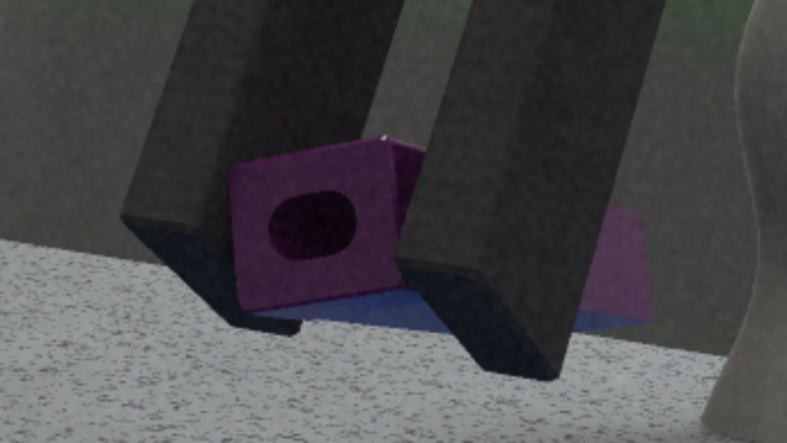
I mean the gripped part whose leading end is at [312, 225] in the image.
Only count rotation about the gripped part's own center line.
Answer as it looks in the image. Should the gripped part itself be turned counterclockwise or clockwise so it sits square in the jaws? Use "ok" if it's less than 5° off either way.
Clockwise
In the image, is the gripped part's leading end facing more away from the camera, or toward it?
Toward
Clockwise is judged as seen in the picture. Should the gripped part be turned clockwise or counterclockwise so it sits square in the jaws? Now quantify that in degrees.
17° clockwise
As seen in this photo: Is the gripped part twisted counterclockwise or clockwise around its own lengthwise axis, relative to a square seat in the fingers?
Counterclockwise
